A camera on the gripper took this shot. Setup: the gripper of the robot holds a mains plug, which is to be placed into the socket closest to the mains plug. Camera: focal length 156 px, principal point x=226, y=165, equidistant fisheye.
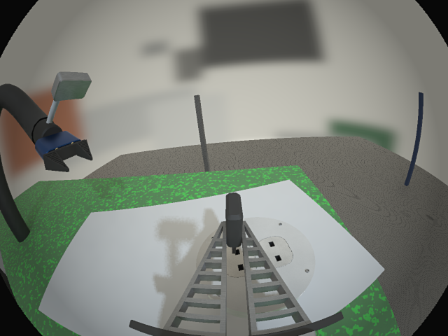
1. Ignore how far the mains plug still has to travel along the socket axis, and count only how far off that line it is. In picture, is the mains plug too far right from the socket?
No
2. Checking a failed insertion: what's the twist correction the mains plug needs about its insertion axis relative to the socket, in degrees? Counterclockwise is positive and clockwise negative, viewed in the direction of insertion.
8°
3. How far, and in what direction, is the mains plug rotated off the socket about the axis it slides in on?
8 degrees clockwise
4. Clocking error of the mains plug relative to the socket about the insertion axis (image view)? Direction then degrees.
CW 8 deg
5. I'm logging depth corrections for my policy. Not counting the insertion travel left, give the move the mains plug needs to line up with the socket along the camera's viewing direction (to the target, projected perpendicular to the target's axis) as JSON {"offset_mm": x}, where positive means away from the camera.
{"offset_mm": -10.9}
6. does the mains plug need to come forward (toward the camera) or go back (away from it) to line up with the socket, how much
forward, 10.9 mm
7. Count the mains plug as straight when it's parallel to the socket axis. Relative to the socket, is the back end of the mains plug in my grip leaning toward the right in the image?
Yes
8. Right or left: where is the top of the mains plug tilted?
right
